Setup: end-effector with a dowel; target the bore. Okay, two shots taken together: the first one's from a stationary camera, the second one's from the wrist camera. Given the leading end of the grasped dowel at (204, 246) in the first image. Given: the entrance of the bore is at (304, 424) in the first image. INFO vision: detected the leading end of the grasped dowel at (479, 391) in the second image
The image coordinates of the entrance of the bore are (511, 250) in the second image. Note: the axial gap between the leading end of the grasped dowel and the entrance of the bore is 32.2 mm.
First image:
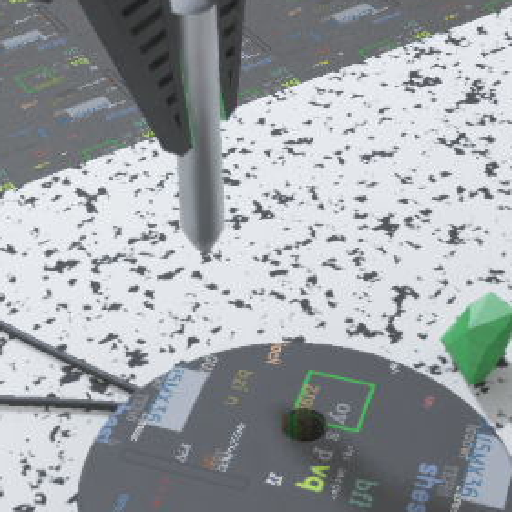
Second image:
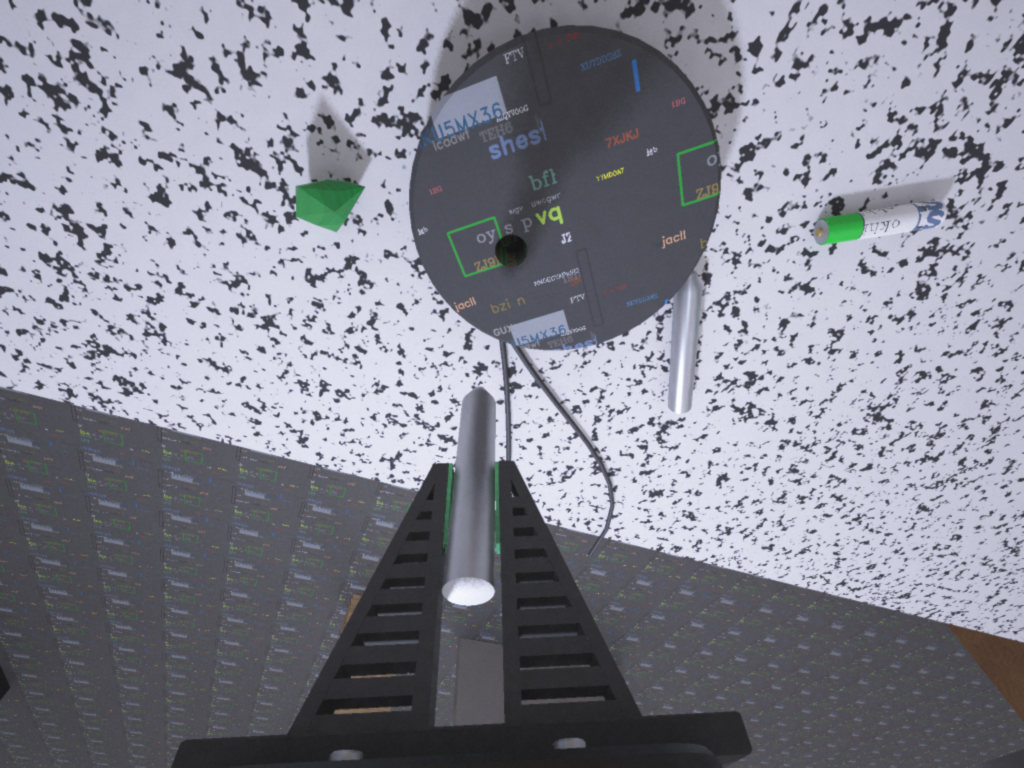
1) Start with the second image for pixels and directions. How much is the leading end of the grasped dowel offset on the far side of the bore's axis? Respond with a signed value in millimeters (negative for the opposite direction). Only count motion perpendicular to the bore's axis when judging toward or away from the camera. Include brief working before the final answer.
The second image: tip at (479, 391), bore at (511, 250)
The first image: tip at (204, 246), bore at (304, 424)
Let g be the gap along the axis, d the offset away from the second image's camera, and s the offset to the right in the second image
s ≈ -11.3 mm
In the second image it looks 46.0 mm out along the axis: 0.34 g + 0.94 d + 0.09 s = 46.0
In the first image it looks 44.9 mm out along the axis: 0.7 g + 0.41 d - 0.59 s = 44.9
Solving: g = 32.1 mm, d = 38.4 mm
So: +38.4
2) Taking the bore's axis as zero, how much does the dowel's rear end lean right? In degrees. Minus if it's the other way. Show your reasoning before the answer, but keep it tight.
Tip at (479, 391)
50 mm back along its center line: (473, 508)
If it were straight, that would be at (474, 507)
The difference has a component of 1.6 px left
At about 3.86 px/mm, that's 1.6 / 3.86 = 0.4 mm
Its rear end leans asin(0.4 / 50) = 0° that way
So: 0
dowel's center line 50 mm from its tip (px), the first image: (195, 84)
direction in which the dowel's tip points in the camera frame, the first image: [0.12, 0.82, 0.57]
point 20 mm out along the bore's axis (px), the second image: (513, 272)
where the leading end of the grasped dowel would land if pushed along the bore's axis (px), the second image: (481, 344)
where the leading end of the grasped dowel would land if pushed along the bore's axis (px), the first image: (208, 338)
